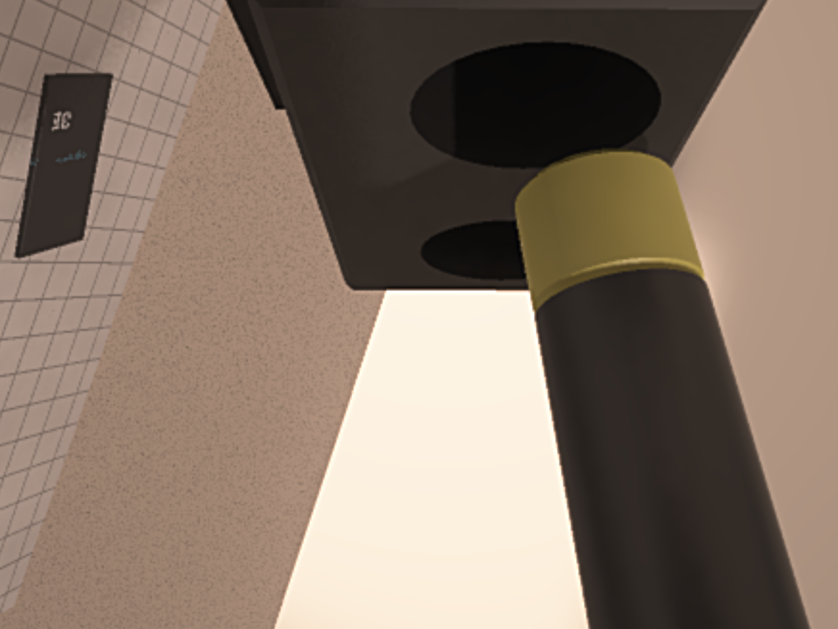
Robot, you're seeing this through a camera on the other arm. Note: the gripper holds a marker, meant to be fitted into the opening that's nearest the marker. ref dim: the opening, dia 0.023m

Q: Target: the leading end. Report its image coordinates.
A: (592, 187)
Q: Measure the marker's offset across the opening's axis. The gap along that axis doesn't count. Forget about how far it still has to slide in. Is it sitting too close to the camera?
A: No
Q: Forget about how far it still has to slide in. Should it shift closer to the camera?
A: Yes
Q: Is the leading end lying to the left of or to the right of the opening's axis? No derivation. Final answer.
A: Right
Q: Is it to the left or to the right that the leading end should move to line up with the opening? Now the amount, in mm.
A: 5.0 mm left
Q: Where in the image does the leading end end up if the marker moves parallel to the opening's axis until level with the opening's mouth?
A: (588, 146)
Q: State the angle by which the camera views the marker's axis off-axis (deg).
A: 61
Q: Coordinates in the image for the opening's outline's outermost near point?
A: (524, 42)
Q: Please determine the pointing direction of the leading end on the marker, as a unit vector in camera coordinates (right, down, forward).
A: [-0.11, -0.85, 0.52]
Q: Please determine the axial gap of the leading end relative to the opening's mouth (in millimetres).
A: 4.5
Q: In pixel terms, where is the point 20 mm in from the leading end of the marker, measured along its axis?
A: (640, 390)
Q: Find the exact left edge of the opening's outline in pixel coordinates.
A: (412, 123)
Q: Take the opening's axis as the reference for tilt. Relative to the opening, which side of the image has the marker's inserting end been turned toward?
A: Left
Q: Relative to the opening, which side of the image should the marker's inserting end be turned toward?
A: Right
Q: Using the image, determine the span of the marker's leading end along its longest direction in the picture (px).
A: 141
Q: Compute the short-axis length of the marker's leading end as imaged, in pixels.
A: 66
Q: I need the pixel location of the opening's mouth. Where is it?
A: (533, 113)
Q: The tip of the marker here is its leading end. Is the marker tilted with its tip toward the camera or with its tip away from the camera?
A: It's tilted 5° with its tip away from the camera.
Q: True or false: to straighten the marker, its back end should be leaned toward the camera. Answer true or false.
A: false
